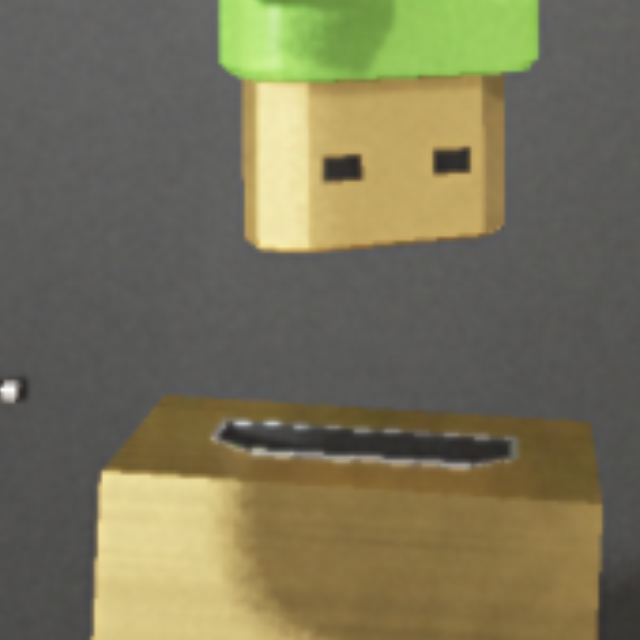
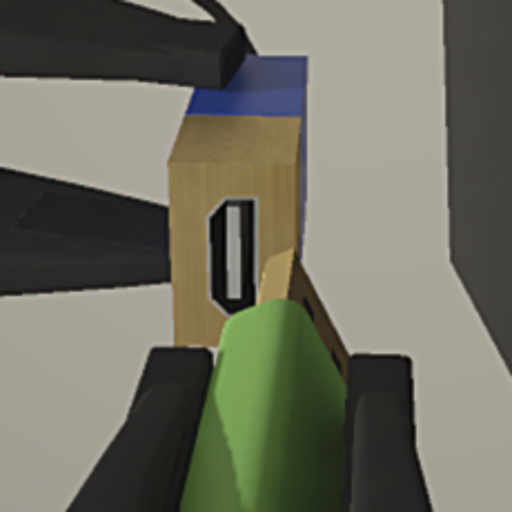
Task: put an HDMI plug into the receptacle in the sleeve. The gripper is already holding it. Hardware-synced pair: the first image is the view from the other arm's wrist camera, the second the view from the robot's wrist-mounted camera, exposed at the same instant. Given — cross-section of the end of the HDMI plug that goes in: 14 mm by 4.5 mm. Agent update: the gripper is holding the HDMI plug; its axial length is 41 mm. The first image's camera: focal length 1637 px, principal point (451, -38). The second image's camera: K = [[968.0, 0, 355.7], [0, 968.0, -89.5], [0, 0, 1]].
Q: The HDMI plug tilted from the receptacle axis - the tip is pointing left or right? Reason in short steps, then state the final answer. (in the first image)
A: Tip at (382, 238)
10 mm back along its center line: (381, 52)
If it were straight, that would be at (392, 52)
The difference has a component of 10.6 px left
At about 18.72 px/mm, that's 10.6 / 18.72 = 0.6 mm
Its tail end leans asin(0.6 / 10) = 3° that way, so its tip points right
Final answer: right
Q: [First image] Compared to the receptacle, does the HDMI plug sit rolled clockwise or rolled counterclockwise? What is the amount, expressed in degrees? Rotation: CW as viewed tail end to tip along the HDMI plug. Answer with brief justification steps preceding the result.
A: Across its tip, its midline runs from (256, 249) to (501, 228)
Matched to the receptacle, that would run from (252, 238) to (513, 239)
So it's rolled about 26° counterclockwise
Final answer: counterclockwise, 26°
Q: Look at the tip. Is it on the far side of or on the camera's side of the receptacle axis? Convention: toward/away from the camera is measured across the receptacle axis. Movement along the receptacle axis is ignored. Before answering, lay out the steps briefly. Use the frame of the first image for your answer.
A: The first image: tip at (382, 238), receptacle at (364, 445)
The second image: tip at (304, 314), receptacle at (232, 258)
Let g be the gap along the axis, d the offset away from the first image's camera, and s the offset to the right in the first image
s ≈ 0.4 mm
In the first image it looks 10.6 mm out along the axis: 0.96 g + 0.29 d = 10.6
In the second image it looks 7.8 mm across the axis (right is positive): 0.97 d + 0.26 s = 7.8
Solving: g = 8.6 mm, d = 7.9 mm
Final answer: far side
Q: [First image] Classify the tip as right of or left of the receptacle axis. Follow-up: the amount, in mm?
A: right, 0.4 mm
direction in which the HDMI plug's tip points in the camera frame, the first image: [0.01, 1.00, 0.02]
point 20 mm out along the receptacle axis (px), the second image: (203, 404)
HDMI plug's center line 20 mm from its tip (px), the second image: (284, 479)
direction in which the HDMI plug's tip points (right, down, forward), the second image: [0.02, -0.23, 0.97]
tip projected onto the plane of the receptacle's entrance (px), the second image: (308, 257)
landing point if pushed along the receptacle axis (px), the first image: (374, 400)
